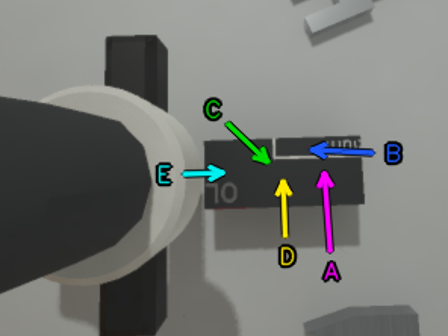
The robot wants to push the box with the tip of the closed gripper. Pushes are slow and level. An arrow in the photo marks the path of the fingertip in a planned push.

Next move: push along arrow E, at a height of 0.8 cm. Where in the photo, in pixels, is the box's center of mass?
(282, 171)

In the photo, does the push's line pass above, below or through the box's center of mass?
Through it

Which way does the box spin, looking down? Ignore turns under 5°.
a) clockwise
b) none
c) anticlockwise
b
